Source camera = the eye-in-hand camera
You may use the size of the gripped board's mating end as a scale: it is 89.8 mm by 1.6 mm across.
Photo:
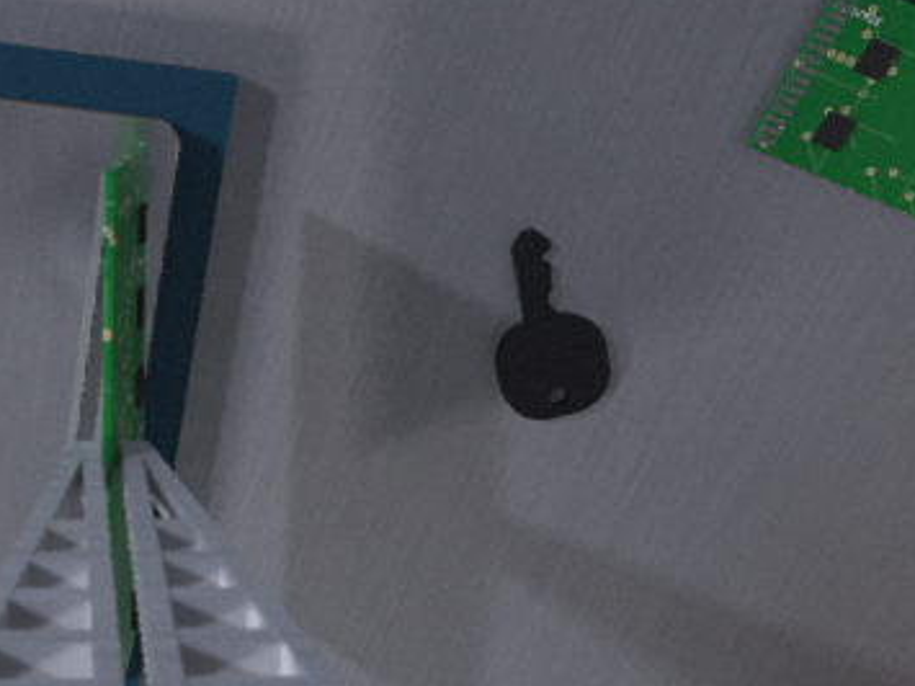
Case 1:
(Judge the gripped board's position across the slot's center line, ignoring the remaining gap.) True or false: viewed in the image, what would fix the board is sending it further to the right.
False
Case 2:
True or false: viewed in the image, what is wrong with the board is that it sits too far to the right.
True
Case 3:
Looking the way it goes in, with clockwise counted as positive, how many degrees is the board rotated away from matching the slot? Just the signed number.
-7
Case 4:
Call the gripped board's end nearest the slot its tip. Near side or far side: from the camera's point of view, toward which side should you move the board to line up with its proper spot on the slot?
Far side
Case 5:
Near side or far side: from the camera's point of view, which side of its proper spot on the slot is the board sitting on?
Near side
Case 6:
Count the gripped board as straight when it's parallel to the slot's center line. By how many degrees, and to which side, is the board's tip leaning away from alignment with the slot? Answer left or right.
6 degrees, right
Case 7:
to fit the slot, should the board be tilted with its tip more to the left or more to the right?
left
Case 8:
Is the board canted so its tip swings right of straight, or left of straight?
Right
